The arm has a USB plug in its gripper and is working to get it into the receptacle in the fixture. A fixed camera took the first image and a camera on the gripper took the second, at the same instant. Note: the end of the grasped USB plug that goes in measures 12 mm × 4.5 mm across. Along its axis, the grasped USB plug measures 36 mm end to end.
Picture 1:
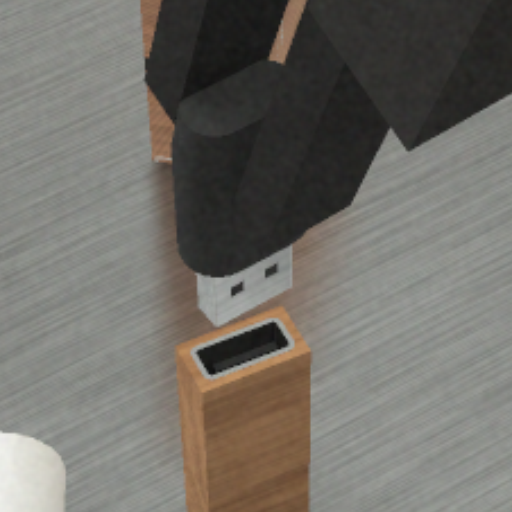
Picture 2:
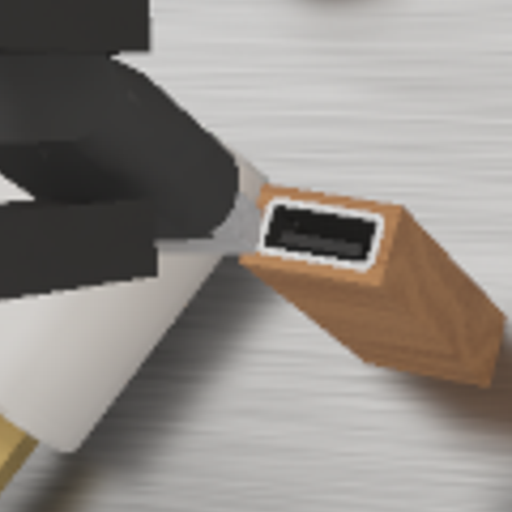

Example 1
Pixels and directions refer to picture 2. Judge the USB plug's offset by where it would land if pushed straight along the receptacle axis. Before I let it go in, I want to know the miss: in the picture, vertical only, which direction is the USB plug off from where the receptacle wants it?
Down

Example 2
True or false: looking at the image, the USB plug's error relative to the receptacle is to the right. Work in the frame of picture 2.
False

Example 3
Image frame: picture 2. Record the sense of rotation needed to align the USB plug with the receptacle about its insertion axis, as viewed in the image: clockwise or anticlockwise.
clockwise

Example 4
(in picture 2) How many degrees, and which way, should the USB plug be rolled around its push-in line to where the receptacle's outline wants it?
9° clockwise.

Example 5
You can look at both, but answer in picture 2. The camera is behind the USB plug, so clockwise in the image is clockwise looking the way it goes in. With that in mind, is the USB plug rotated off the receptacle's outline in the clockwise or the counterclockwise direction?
It's rotated off in the counterclockwise direction.
